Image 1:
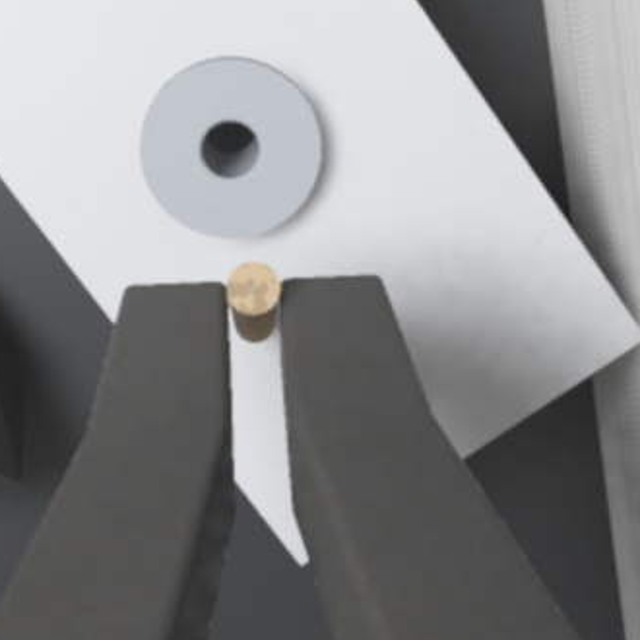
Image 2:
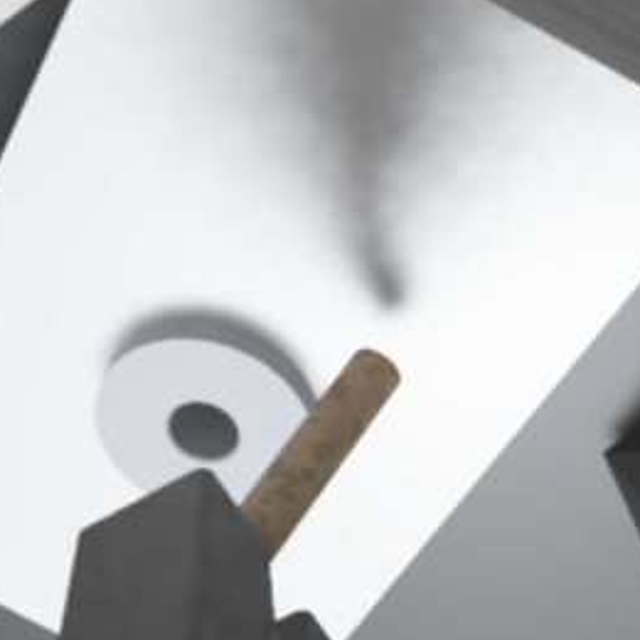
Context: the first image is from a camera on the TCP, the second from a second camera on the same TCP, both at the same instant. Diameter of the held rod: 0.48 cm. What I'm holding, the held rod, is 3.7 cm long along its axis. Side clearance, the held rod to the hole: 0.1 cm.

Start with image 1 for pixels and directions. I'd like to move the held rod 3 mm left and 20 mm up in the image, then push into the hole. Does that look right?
Not yet. Swing the held rod's tail end 23° down in the image, pivoting on its leading end. Then make that move, and push it straight in.
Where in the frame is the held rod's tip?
(254, 322)
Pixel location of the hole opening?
(230, 150)
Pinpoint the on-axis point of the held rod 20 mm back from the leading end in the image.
(254, 305)
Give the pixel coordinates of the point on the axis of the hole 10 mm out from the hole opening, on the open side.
(230, 167)
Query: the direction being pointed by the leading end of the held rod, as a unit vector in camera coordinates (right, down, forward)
[0.01, 0.18, 0.98]
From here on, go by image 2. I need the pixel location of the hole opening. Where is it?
(202, 432)
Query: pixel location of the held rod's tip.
(377, 368)
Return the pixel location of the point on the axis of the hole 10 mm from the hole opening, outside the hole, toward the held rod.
(175, 502)
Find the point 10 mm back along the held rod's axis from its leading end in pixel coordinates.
(317, 449)
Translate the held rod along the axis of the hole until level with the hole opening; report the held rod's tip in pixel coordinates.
(382, 350)
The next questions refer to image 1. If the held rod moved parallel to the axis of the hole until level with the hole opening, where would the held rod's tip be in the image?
(254, 315)
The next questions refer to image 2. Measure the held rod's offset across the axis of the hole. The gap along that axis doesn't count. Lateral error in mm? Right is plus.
13 mm
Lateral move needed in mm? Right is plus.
-13 mm
